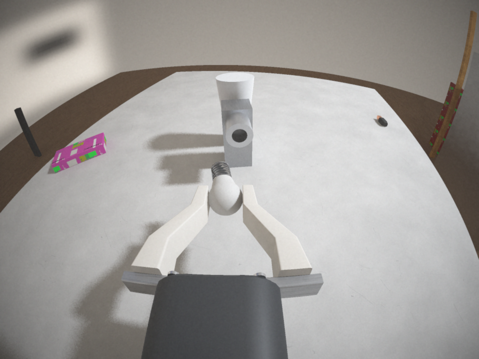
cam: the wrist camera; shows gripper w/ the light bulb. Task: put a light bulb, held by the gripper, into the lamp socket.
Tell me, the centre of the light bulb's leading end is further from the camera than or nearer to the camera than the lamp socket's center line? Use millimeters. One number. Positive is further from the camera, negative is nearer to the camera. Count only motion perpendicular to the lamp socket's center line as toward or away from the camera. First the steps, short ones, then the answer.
Leading end at (220, 167), lamp socket at (239, 135)
Gap along the axis ≈ 49.4 mm
Pushed straight in, it lands at (219, 134)
Its miss has a component of 3.1 px nearer to the camera
Scale that way ≈ 0.93 px/mm
Offset = 3.1 / 0.93 = 3.3 mm
Answer: -3.3
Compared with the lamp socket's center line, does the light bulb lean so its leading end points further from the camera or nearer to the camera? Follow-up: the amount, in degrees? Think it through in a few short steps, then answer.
Leading end at (220, 167)
30 mm back along its center line: (225, 199)
If it were straight, that would be at (221, 196)
The difference has a component of 4.7 px further from the camera
At about 1.09 px/mm, that's 4.7 / 1.09 = 4.3 mm
Its back end leans asin(4.3 / 30) = 8° that way, so its leading end points nearer to the camera
Answer: 8 degrees nearer
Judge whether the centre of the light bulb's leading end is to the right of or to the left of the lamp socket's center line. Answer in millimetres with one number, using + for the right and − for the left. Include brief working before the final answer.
Leading end at (220, 167), lamp socket at (239, 135)
Gap along the axis ≈ 49.4 mm
Pushed straight in, it lands at (219, 134)
Its miss has a component of 20.0 px to the left
Scale that way ≈ 1.08 px/mm
Offset = 20.0 / 1.08 = 18.5 mm
Answer: -18.5
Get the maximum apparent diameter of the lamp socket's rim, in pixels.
16
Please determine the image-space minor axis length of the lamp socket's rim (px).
13
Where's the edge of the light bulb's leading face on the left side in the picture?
(211, 168)
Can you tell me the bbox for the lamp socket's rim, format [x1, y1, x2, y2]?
[231, 129, 247, 142]
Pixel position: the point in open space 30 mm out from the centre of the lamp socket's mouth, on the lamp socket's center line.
(242, 153)
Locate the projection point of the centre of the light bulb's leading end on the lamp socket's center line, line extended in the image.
(245, 168)
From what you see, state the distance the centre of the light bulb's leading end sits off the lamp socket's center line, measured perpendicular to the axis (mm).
18.8
